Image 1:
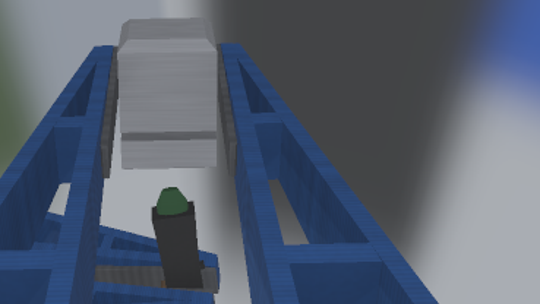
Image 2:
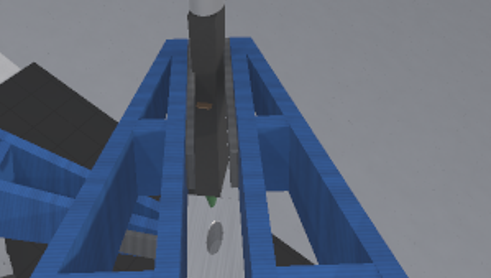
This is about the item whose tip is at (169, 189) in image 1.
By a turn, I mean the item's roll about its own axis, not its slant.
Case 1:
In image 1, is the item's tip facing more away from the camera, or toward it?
Toward

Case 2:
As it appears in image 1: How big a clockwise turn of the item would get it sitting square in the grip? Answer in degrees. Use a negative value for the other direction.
12
